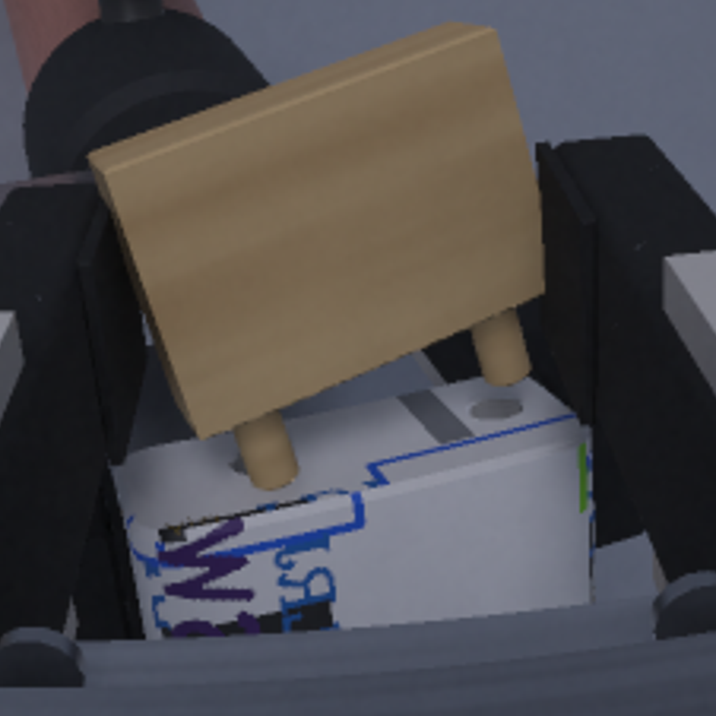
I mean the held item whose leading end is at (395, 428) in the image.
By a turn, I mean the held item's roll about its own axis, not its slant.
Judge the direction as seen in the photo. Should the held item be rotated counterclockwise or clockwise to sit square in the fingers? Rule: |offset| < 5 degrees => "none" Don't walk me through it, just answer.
Clockwise
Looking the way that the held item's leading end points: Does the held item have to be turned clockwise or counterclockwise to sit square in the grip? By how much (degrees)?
Clockwise, 18 degrees
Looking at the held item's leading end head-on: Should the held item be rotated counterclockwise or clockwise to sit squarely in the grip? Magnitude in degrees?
Counterclockwise, 18 degrees
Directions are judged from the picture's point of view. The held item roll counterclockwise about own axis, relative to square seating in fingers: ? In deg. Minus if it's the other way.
18
